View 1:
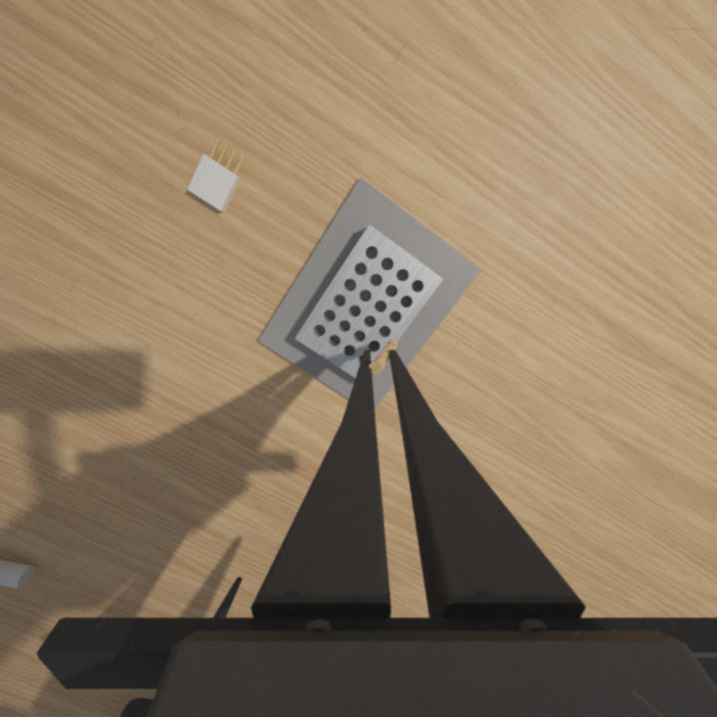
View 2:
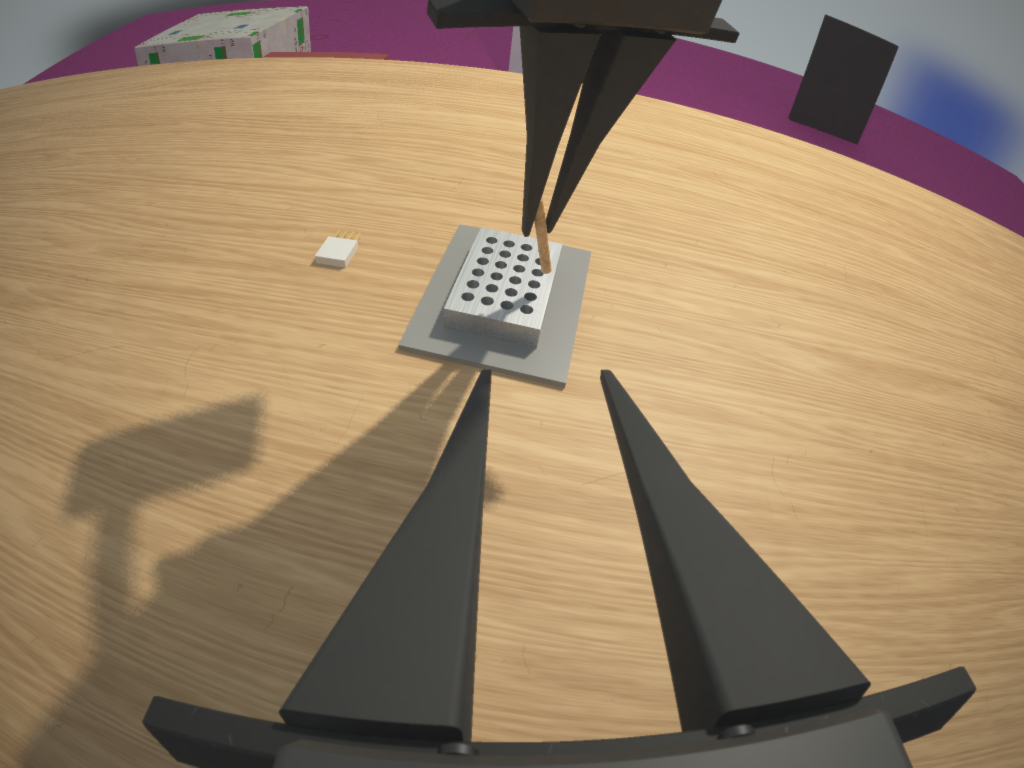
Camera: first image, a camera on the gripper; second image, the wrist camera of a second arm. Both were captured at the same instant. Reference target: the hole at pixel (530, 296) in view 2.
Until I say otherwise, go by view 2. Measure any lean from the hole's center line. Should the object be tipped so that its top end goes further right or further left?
right

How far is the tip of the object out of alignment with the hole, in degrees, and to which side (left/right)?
13 degrees, right

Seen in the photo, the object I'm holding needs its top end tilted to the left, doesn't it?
No

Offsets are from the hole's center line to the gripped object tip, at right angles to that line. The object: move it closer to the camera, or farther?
Closer

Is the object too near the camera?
No

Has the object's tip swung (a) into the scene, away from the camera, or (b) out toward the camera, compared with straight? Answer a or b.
a

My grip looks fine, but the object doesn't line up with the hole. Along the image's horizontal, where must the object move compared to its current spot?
To the left of it.
